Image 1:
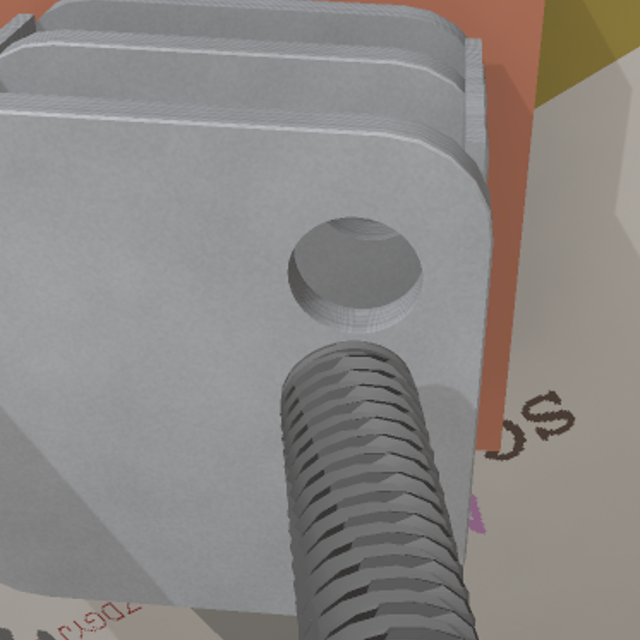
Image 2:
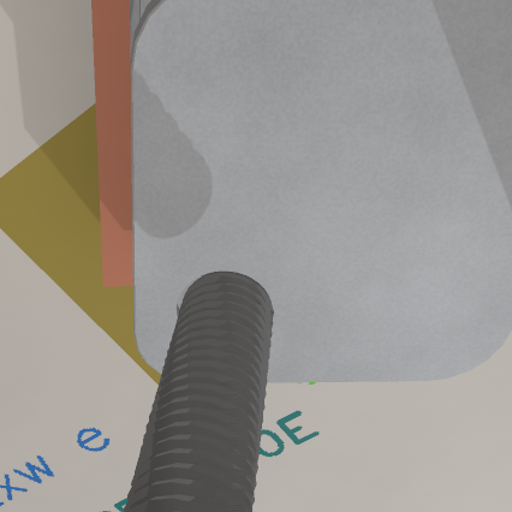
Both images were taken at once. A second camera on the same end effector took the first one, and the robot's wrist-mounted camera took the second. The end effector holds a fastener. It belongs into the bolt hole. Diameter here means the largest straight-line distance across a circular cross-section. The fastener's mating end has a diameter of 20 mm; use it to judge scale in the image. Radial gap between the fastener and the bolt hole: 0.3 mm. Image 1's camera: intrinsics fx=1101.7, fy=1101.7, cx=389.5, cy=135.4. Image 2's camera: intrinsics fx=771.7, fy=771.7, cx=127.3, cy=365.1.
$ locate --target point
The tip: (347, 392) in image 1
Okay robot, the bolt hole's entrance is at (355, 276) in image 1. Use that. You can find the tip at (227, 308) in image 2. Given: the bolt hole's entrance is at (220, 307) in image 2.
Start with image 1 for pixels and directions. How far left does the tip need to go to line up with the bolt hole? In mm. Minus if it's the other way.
2

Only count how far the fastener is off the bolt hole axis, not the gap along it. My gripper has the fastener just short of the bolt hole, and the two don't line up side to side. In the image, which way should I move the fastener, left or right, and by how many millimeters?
Left, 2 mm

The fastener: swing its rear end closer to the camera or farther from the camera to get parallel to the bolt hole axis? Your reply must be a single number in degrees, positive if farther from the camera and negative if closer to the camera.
0

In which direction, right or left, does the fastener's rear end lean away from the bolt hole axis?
Right

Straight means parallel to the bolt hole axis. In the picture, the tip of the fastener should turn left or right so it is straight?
right

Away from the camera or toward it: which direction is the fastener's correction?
Toward the camera.

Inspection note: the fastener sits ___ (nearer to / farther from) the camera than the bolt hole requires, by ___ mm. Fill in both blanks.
Farther from, 10 mm
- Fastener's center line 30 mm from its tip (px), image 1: (374, 555)
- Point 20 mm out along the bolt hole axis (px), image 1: (341, 355)
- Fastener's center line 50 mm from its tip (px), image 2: (195, 477)
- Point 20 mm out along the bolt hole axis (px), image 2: (228, 362)
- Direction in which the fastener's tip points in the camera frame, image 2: [0.20, -0.61, 0.77]
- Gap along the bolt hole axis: 15 mm
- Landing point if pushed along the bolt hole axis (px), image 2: (220, 271)
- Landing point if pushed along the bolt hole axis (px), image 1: (356, 333)

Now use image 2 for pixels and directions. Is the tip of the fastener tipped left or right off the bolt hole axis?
Right

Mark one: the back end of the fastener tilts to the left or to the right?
left
